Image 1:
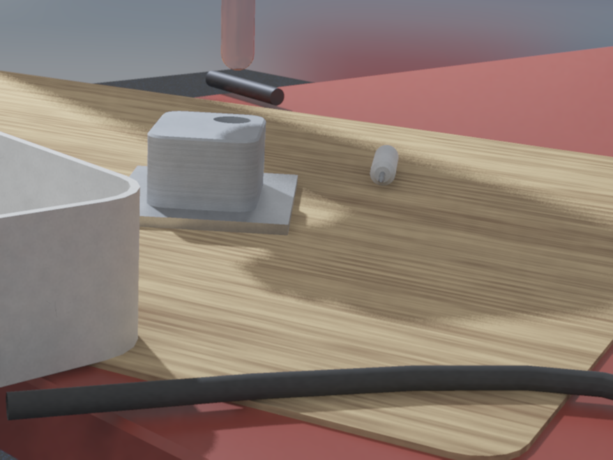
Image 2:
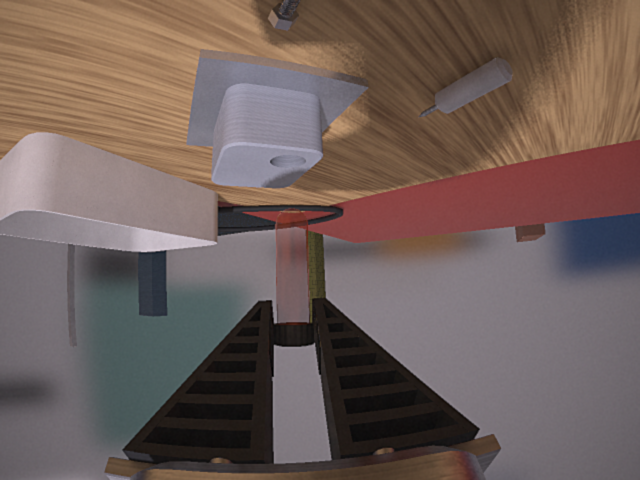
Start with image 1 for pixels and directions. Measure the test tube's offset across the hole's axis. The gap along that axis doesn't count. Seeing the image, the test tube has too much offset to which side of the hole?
The right
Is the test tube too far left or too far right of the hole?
right
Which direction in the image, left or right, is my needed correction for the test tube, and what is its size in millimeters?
Left, 1.5 mm
